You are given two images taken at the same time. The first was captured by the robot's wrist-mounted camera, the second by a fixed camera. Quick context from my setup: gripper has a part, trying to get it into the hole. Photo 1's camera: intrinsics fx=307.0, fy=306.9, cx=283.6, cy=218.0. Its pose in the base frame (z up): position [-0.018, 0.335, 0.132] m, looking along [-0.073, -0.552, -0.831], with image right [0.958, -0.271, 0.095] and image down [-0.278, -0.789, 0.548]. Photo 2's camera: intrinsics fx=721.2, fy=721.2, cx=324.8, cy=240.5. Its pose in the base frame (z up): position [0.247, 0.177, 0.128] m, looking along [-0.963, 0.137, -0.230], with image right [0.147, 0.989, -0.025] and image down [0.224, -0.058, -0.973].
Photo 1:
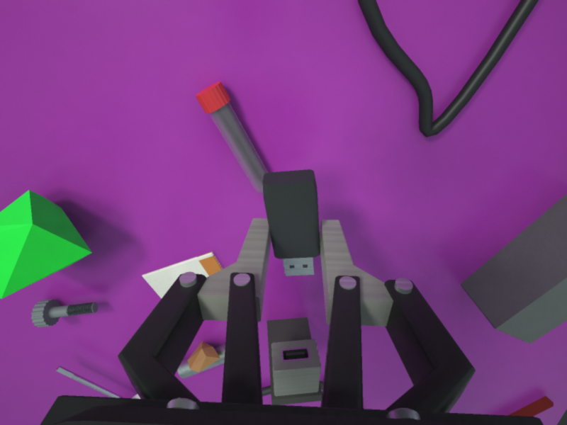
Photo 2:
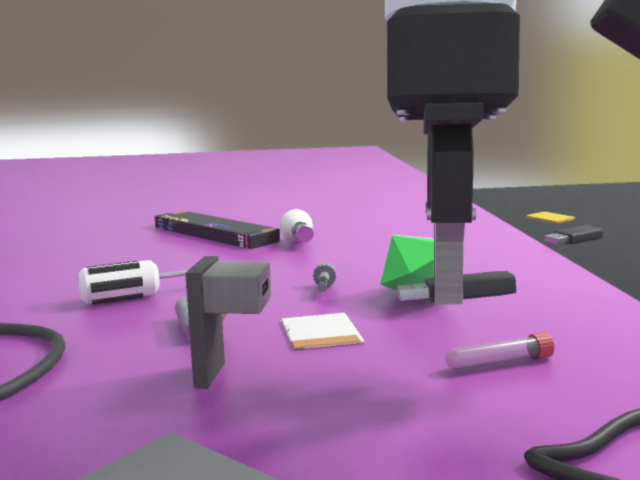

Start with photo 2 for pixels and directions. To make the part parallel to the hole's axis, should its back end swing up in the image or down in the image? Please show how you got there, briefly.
Leading end at (398, 293)
30 mm back along its center line: (471, 285)
If it were straight, that would be at (473, 294)
The difference has a component of 8.8 px up in the image
At about 2.48 px/mm, that's 8.8 / 2.48 = 3.5 mm
Its back end leans asin(3.5 / 30) = 7° that way, so its leading end points down in the image
Answer: down

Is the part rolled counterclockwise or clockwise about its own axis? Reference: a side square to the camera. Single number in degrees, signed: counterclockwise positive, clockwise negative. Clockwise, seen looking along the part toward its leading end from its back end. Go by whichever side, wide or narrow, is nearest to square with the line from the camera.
10

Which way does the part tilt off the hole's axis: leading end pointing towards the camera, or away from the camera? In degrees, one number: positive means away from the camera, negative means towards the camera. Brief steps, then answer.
If it were straight, the part would be seen about 88° from end-on
It's seen about 93° from end-on
Its back end leans 93 - 88 = 5° away from the camera, so its leading end points towards the camera
Answer: -5

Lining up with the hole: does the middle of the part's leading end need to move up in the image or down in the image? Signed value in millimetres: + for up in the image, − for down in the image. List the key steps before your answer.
Leading end at (398, 293), hole at (265, 287)
Gap along the axis ≈ 55.4 mm
Pushed straight in, it lands at (264, 291)
Its miss has a component of 4.5 px down in the image
Scale that way ≈ 2.4 px/mm
Offset = 4.5 / 2.4 = 1.9 mm
Answer: 1.9

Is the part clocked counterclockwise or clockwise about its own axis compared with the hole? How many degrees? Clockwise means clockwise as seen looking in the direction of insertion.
clockwise, 8°

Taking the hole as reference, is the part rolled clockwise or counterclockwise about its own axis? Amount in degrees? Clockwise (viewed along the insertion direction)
clockwise, 8°
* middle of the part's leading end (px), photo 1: (299, 271)
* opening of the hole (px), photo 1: (295, 354)
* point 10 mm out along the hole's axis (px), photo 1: (295, 342)
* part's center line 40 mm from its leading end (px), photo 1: (290, 192)
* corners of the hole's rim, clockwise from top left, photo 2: (268, 276), (268, 288), (262, 297), (261, 285)
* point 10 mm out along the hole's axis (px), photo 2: (288, 287)
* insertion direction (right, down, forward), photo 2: [-0.99, 0.00, 0.13]
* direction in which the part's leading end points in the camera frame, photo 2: [-0.99, 0.11, 0.03]
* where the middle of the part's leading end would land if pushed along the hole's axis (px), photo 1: (296, 351)
